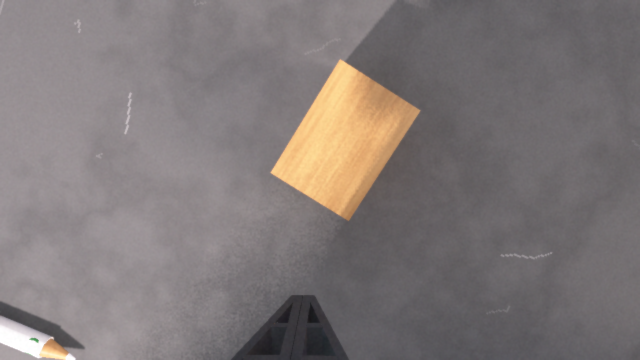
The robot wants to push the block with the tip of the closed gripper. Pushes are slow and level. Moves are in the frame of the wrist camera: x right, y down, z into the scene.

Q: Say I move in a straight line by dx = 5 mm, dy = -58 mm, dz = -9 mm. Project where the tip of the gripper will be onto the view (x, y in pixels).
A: (318, 142)

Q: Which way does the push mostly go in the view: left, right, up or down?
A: up

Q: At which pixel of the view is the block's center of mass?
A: (343, 138)

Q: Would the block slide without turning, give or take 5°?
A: No.

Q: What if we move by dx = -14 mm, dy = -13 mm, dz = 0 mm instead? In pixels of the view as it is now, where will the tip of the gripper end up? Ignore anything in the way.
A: (261, 275)
